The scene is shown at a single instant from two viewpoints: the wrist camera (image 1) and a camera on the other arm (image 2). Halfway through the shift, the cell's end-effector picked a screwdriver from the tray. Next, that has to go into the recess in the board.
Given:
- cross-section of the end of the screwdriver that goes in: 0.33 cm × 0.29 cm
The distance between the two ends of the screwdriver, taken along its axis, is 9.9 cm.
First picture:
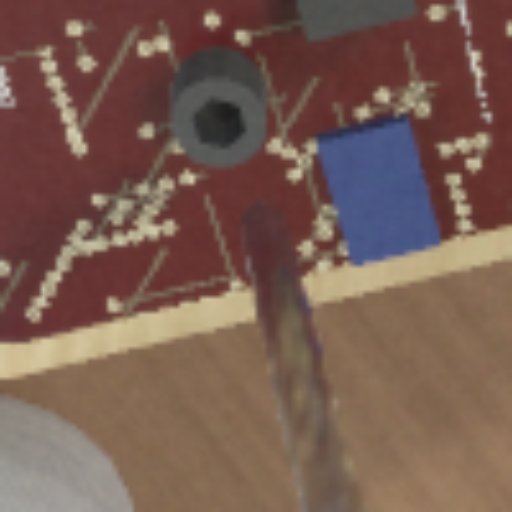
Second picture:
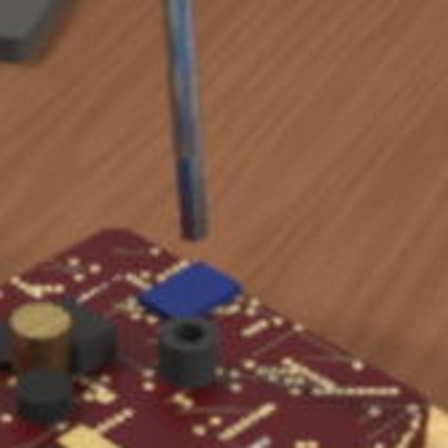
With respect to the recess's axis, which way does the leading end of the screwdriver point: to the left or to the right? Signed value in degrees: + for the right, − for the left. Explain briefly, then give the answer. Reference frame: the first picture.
Leading end at (262, 222)
30 mm back along its center line: (319, 455)
If it were straight, that would be at (267, 481)
The difference has a component of 51.9 px to the right
At about 18.28 px/mm, that's 51.9 / 18.28 = 2.8 mm
Its rear end leans asin(2.8 / 30) = 5° that way, so its leading end points to the left
So: -5
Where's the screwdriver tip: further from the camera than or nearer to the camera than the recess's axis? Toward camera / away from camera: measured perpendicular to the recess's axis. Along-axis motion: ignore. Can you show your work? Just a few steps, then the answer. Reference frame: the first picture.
The first picture: leading end at (262, 222), recess at (218, 123)
The second picture: leading end at (194, 235), recess at (188, 333)
Let g be the gap along the axis, d the offset away from the first picture's camera, and s the offset to the right in the first picture
s ≈ 2.8 mm
In the first picture it looks 6.1 mm out along the axis: 0.43 g + 0.9 d - 0.02 s = 6.1
In the second picture it looks 10.2 mm out along the axis: 0.81 g + 0.31 d + 0.5 s = 10.2
Solving: g = 10.1 mm, d = 2.0 mm
So: Further
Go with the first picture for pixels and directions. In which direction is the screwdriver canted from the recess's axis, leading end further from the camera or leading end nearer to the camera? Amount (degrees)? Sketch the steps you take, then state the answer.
Leading end at (262, 222)
30 mm back along its center line: (319, 455)
If it were straight, that would be at (267, 481)
The difference has a component of 24.6 px nearer to the camera
At about 15.38 px/mm, that's 24.6 / 15.38 = 1.6 mm
Its rear end leans asin(1.6 / 30) = 3° that way, so its leading end points further from the camera
So: 3° further
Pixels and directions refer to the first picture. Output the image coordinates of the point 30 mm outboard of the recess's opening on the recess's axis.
(217, 354)
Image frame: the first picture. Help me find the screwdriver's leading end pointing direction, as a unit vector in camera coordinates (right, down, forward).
[-0.18, -0.60, 0.78]
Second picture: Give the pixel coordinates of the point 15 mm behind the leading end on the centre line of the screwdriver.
(185, 108)
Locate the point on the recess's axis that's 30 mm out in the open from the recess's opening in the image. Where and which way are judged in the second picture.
(198, 88)
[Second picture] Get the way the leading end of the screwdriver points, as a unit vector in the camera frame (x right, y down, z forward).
[0.11, 0.83, 0.55]
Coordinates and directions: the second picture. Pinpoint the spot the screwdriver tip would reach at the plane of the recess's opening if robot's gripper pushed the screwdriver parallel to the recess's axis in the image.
(191, 314)
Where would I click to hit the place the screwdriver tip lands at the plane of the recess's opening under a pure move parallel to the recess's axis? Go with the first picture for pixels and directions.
(260, 151)
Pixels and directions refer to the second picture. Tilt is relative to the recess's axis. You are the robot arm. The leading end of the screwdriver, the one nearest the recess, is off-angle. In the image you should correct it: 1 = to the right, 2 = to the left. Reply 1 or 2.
2
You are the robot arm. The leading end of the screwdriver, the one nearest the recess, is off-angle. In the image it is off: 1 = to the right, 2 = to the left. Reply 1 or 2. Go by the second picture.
1
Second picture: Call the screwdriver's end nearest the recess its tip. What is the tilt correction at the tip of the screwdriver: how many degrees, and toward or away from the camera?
3° away from the camera
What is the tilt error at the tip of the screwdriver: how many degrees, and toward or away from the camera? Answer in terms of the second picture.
3° toward the camera
